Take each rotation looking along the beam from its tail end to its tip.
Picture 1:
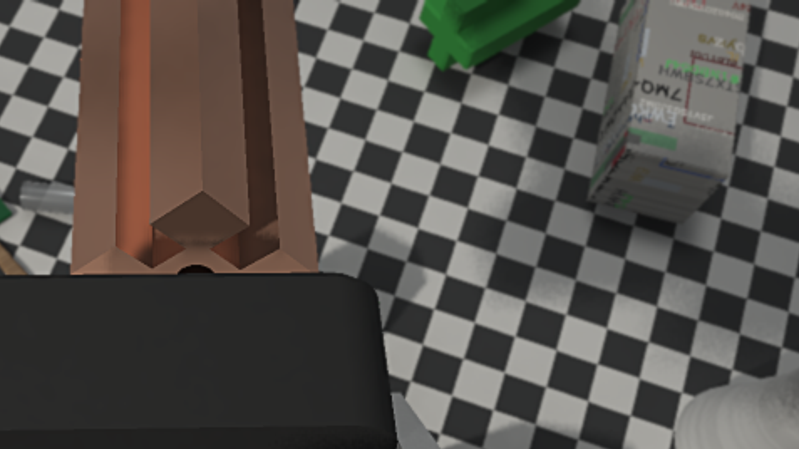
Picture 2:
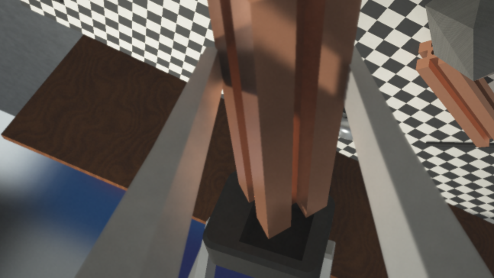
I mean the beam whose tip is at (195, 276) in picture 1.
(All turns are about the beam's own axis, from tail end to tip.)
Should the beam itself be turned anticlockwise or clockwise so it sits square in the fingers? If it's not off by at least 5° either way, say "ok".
Clockwise

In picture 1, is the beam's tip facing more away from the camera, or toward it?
Toward
